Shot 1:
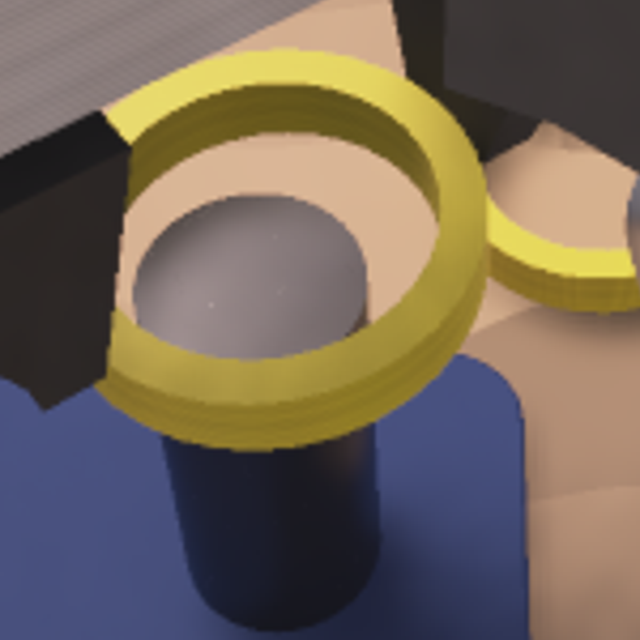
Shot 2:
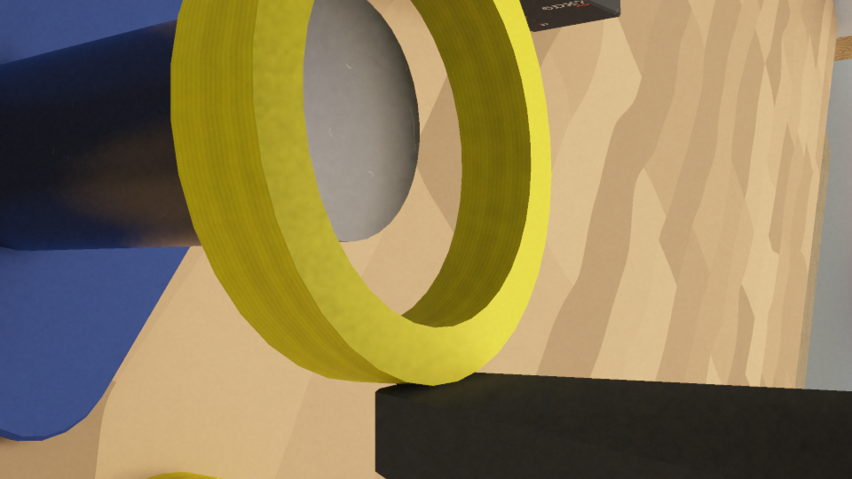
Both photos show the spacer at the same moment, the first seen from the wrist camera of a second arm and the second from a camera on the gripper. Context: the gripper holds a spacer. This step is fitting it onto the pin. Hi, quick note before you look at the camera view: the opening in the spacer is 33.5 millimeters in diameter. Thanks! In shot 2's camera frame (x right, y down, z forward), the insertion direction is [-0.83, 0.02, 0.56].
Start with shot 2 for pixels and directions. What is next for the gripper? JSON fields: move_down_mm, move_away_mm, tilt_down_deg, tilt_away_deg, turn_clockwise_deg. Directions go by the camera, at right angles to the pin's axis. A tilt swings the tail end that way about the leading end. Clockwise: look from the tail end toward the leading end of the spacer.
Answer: {"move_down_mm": -2.3, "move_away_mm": 1.2, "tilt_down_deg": 2, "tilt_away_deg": 0, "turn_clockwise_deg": 0}
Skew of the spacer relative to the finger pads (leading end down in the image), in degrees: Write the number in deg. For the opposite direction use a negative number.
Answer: 3
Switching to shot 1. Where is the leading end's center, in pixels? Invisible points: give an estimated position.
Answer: (274, 262)
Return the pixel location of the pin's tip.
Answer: (251, 283)
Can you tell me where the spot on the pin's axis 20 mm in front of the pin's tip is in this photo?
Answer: (234, 153)
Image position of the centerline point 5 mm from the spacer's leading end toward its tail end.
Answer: (269, 231)
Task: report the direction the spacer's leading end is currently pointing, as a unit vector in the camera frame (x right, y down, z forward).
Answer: [-0.02, 0.68, 0.73]
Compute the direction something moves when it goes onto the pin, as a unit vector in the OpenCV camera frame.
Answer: [-0.04, 0.70, 0.72]
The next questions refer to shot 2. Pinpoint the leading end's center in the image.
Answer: (363, 138)
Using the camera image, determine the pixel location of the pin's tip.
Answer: (347, 114)
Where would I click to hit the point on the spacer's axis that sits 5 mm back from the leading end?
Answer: (409, 130)
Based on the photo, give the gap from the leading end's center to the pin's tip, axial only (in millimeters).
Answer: 2.3
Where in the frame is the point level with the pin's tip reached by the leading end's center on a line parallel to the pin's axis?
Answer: (342, 140)
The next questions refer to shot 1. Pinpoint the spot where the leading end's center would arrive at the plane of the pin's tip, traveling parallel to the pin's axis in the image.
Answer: (276, 276)
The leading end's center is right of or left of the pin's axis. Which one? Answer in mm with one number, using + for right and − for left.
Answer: 2.6
